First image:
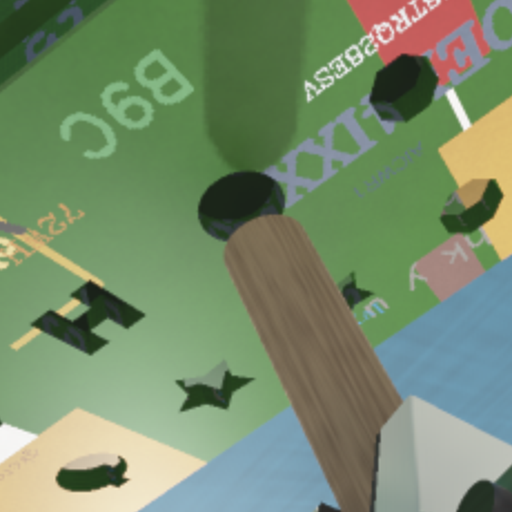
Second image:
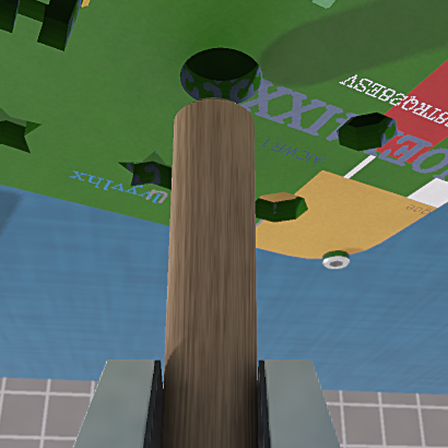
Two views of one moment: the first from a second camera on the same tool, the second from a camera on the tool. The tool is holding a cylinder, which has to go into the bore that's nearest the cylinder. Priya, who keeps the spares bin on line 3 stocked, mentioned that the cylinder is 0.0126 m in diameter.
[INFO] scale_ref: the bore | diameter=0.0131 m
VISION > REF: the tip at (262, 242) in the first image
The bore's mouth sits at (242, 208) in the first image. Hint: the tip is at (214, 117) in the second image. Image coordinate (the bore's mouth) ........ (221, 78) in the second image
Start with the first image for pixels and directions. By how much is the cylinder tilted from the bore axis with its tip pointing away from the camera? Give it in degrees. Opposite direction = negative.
-3
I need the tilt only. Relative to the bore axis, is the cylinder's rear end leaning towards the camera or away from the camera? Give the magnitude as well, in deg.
Away, 3°
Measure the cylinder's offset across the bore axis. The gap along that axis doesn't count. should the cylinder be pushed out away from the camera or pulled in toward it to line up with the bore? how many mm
pulled in toward the camera, 2 mm
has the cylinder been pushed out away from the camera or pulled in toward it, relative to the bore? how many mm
pushed out away from the camera, 2 mm
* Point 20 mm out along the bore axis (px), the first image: (284, 301)
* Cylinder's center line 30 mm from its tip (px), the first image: (344, 399)
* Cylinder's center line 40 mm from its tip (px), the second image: (210, 365)
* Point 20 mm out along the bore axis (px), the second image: (220, 185)
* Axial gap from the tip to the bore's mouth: 6 mm
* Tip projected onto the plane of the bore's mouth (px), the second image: (214, 86)
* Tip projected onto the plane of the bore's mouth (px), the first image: (250, 216)
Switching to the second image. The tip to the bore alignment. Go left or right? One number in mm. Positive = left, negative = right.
-1
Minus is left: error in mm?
-1 mm
